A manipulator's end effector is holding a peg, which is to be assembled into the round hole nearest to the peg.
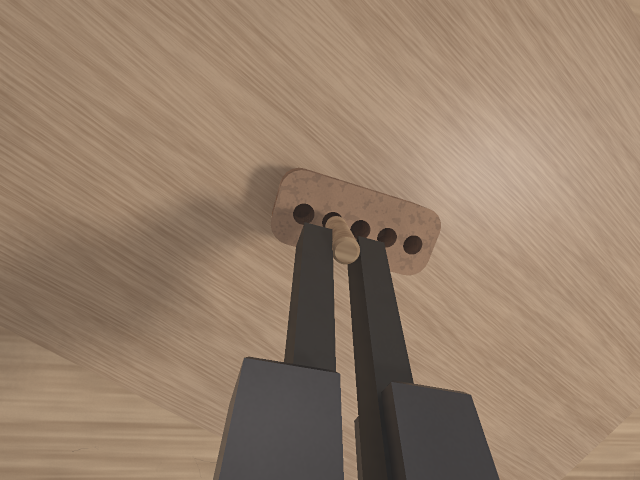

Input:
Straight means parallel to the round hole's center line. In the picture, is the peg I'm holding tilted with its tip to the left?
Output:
No
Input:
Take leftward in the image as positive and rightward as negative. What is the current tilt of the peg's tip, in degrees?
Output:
-5°
